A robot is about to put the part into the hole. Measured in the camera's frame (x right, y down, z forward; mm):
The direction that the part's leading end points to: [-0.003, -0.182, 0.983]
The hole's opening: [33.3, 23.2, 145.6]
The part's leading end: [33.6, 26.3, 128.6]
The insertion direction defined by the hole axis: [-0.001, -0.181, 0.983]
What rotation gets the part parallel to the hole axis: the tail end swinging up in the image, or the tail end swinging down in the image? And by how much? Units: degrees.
0°

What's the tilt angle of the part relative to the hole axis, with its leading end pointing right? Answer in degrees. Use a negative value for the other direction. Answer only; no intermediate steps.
0

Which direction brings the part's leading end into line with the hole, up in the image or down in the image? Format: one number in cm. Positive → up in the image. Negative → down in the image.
0.00
